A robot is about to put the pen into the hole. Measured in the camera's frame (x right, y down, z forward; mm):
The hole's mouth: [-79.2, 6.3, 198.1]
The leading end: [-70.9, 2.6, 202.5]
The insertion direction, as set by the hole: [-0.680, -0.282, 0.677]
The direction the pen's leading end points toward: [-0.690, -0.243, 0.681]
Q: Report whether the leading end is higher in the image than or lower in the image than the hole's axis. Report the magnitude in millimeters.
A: 1.8 mm higher
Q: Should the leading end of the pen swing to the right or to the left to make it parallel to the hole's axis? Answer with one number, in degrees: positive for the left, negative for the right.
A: -1
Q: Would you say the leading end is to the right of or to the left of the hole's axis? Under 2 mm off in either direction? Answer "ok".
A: Right
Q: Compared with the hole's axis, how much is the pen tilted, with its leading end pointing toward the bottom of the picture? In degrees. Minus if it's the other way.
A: 2
